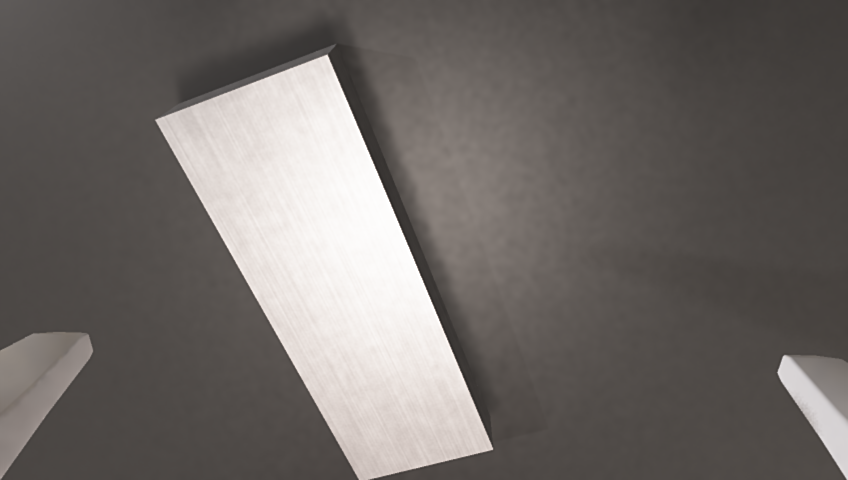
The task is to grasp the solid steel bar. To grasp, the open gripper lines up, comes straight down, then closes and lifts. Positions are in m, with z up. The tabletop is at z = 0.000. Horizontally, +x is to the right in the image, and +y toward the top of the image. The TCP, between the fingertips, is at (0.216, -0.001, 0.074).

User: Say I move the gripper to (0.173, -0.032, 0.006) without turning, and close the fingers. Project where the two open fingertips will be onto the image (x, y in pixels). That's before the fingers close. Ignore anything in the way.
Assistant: (88, 284) and (475, 295)

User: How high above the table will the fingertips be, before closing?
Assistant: 0.006 m

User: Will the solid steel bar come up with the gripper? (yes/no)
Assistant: yes

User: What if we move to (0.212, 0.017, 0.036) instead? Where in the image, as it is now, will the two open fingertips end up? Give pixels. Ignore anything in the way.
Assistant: (141, 153) and (690, 168)
